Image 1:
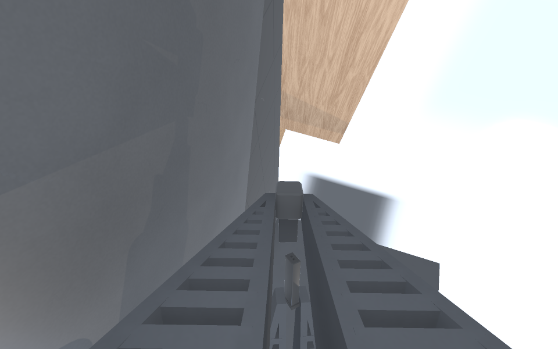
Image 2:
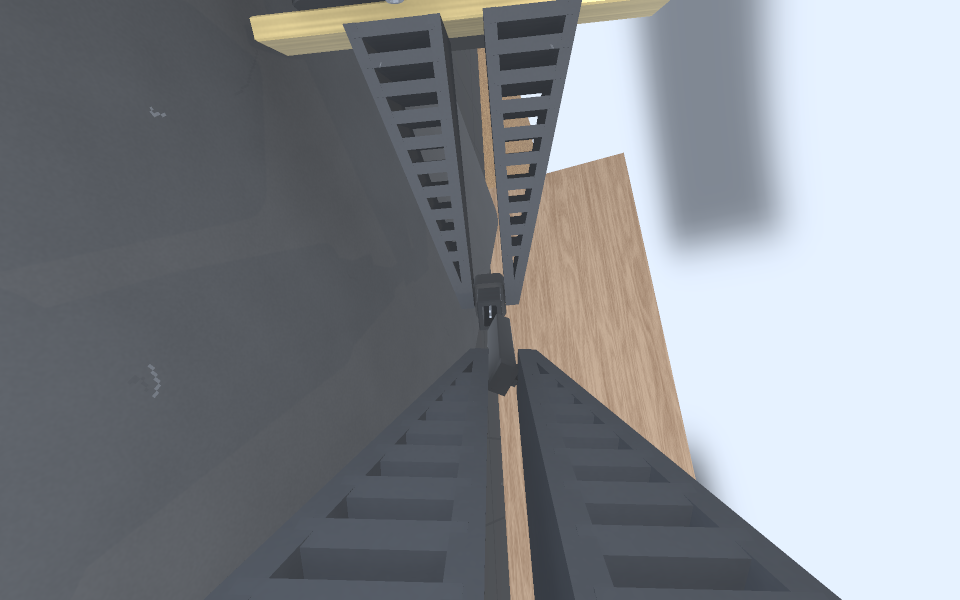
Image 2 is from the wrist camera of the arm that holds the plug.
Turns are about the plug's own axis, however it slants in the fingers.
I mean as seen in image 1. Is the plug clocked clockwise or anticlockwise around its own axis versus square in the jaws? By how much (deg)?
Anticlockwise, 24.0°
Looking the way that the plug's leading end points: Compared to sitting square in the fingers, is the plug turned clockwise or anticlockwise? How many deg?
Clockwise, 24.0°
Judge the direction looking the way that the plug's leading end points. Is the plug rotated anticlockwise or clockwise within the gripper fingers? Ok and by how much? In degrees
Clockwise, 24.0°
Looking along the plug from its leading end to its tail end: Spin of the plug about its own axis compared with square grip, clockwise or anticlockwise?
Anticlockwise
